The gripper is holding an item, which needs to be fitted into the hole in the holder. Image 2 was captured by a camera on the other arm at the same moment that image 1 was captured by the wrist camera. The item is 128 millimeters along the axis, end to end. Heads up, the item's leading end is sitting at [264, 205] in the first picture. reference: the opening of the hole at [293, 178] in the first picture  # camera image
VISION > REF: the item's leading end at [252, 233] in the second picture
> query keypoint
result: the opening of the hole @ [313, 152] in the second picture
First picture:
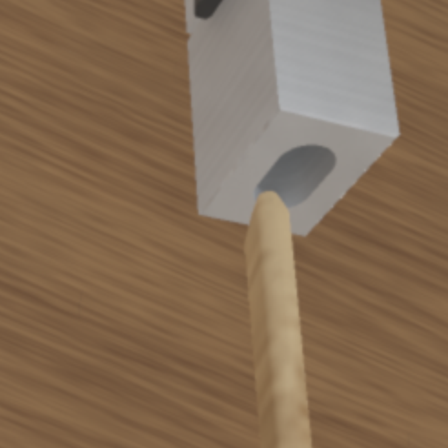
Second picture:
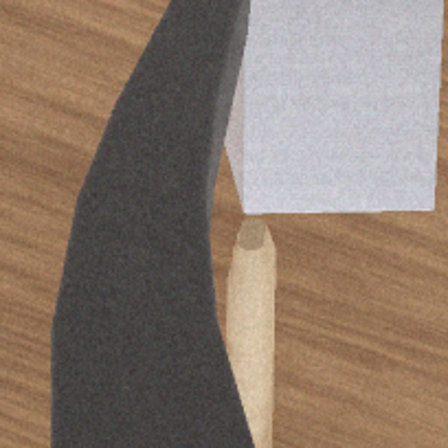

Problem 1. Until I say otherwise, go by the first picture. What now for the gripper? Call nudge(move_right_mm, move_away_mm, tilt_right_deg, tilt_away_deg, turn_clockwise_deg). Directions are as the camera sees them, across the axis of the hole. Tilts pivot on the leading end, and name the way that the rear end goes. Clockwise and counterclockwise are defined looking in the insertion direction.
nudge(4.7, 6.2, 0, 0, 15)
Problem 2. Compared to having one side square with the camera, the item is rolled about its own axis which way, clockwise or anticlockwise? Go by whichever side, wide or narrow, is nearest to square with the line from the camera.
Clockwise
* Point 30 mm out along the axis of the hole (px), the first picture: [311, 351]
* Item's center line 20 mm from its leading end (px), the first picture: [274, 325]
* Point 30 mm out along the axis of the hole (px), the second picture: [307, 384]
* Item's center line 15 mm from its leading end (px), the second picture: [250, 351]
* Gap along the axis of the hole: 0.0085 m
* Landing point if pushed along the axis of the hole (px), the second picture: [253, 164]
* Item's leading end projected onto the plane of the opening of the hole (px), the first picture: [260, 158]
